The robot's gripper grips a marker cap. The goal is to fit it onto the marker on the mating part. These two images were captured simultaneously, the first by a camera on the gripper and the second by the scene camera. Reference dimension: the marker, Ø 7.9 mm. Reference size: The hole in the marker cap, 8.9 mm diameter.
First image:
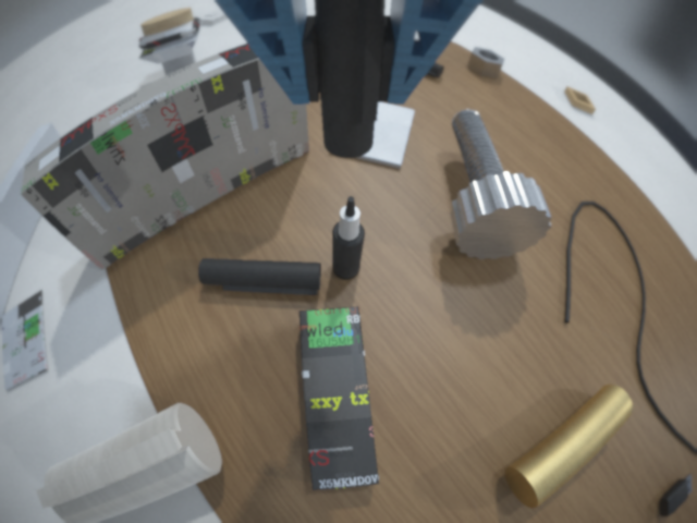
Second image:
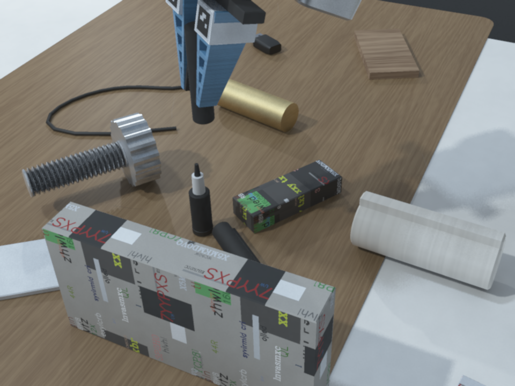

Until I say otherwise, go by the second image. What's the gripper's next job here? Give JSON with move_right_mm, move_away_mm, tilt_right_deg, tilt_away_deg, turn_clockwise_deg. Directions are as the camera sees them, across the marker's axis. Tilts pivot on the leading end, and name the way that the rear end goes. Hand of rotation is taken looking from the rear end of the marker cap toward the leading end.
{"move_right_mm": -6.6, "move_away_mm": -0.4, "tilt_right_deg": 0, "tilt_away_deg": 2, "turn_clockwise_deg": 0}
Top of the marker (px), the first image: (351, 198)
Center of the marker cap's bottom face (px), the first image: (348, 142)
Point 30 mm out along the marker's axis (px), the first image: (356, 130)
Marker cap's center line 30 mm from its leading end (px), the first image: (348, 32)
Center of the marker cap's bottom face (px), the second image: (203, 118)
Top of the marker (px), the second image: (196, 164)
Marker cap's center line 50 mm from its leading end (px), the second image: (197, 38)
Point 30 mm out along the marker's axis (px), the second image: (192, 121)
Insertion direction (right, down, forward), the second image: [0.02, 0.78, 0.62]
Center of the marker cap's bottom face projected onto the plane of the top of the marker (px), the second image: (207, 162)
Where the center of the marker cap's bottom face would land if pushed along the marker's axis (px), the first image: (344, 213)

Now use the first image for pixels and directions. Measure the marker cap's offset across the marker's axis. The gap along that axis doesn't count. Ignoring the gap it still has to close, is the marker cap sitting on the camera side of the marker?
Yes

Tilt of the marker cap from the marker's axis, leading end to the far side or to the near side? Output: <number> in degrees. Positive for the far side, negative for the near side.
-0.6

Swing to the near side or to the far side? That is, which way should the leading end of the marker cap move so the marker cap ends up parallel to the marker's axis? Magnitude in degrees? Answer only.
Far side, 0.6 deg
